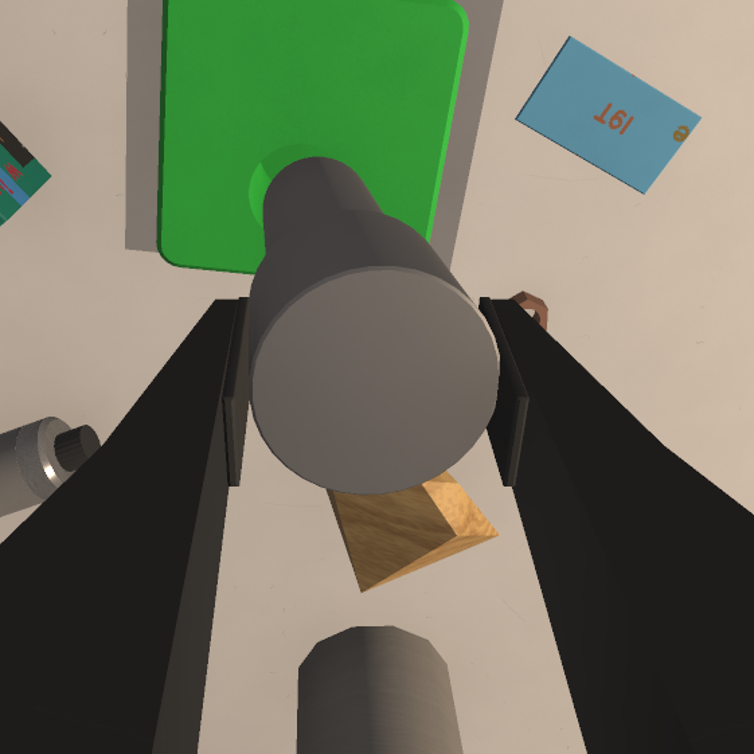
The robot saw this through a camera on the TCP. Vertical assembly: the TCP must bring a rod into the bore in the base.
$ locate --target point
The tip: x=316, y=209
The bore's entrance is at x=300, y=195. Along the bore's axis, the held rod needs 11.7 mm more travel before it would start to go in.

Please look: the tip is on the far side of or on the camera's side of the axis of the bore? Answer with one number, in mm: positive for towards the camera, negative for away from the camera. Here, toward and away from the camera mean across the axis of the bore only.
-0.1
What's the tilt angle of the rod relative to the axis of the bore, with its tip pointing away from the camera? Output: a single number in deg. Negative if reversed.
5
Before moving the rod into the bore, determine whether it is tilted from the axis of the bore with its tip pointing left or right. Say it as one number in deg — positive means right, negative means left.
-4
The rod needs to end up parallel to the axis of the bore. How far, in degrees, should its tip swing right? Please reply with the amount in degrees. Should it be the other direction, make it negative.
4
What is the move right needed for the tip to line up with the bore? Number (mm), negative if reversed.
-4.4
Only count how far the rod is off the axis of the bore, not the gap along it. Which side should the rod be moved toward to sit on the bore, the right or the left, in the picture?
left
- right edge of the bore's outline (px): x=352, y=196
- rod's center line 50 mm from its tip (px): x=334, y=264
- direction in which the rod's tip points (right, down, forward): [-0.08, -0.36, 0.93]
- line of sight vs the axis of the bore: 18 degrees
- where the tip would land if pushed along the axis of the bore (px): x=316, y=196
